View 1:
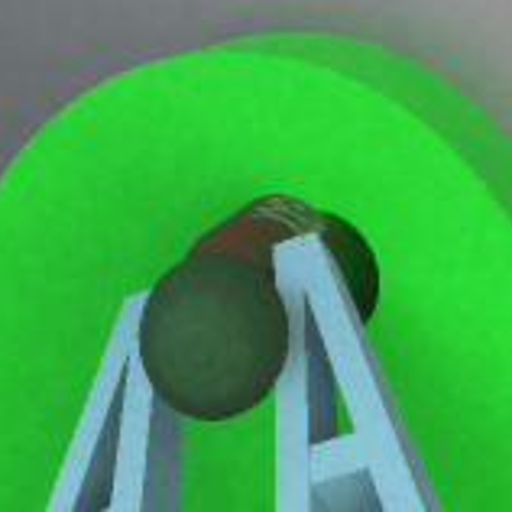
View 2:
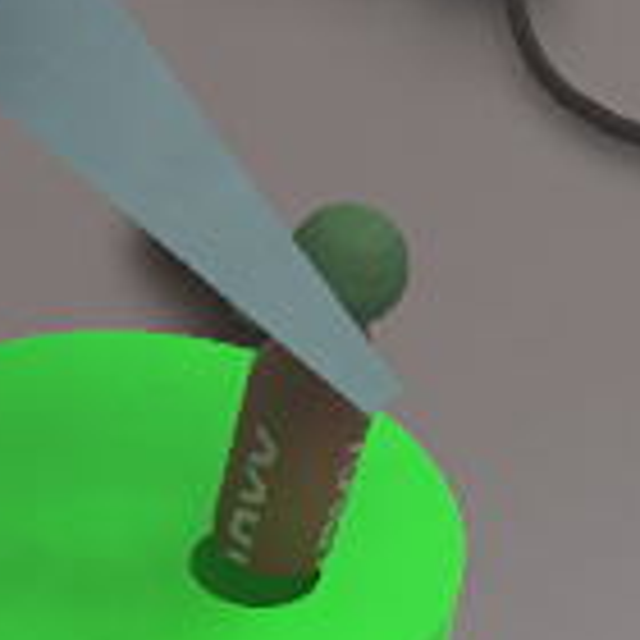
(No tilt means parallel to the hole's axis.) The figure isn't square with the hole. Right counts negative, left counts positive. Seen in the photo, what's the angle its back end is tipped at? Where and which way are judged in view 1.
-7°

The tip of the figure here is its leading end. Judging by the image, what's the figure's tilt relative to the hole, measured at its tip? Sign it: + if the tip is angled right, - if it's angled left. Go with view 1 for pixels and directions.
-7°

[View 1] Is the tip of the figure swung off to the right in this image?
No.

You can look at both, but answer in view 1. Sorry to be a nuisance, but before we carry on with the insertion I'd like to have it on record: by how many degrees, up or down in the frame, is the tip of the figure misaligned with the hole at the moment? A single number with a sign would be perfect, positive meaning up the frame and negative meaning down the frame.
-6°

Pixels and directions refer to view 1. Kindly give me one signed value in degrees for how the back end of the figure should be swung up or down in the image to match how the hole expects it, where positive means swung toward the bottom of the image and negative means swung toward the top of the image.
+6°

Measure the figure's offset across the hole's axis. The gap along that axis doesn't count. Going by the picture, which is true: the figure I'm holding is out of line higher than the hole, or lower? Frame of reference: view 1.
higher

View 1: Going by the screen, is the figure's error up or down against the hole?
The error is up on the screen.

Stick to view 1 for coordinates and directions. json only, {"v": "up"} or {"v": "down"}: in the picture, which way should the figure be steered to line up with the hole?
{"v": "down"}

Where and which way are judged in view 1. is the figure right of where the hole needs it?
no

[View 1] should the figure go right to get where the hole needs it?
yes

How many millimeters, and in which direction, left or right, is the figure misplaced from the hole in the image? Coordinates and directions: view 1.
3.6 mm, left
